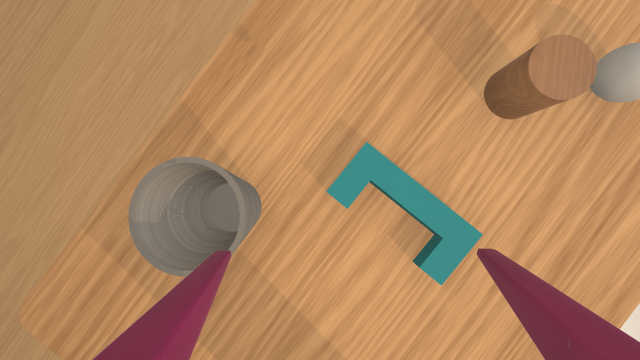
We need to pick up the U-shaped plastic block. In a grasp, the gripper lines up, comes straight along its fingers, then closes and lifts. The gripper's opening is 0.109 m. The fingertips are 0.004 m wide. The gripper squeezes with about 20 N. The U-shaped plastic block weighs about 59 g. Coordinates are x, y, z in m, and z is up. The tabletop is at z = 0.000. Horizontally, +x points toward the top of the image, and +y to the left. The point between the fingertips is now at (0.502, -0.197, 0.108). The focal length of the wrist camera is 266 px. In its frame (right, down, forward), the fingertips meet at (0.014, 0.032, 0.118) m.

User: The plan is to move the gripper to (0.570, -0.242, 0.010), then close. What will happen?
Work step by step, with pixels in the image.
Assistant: Open fingertips: (329, 140) and (464, 137)
Their height above the table: 0.010 m
Way in: clear.
The fingers overlap it by 0.009 m from their tips.
They only catch its edge, so the first finger pushes it aside.
Answer: A finger catches its edge, and pushes it aside.
